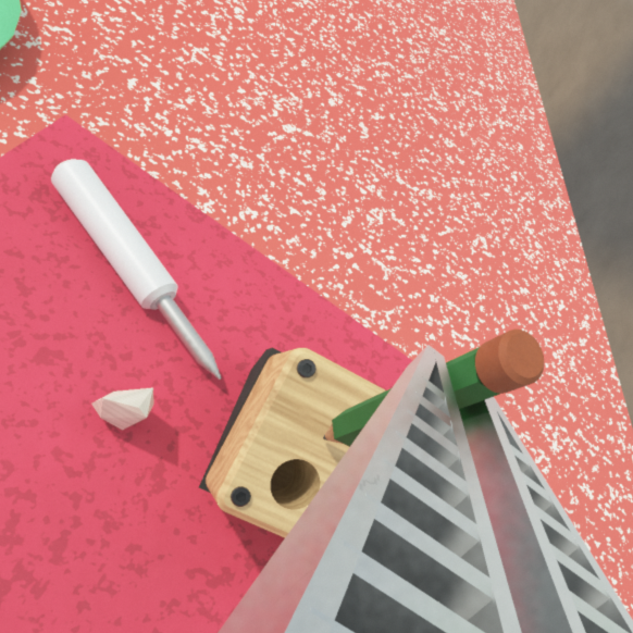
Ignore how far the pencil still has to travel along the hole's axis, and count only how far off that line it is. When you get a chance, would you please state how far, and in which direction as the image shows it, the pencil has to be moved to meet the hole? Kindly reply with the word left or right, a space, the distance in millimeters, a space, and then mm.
left 7.7 mm
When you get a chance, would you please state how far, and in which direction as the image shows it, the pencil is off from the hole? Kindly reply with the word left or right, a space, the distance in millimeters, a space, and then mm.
right 7.7 mm
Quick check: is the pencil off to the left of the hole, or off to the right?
It's off to the right.
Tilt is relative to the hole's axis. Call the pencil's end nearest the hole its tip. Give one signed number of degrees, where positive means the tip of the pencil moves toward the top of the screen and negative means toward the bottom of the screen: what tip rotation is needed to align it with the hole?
13
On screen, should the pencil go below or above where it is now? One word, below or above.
below
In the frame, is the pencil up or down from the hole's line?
It's up from the line in the frame.
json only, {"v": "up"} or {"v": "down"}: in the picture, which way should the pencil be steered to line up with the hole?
{"v": "down"}
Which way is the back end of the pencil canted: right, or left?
It's canted right.
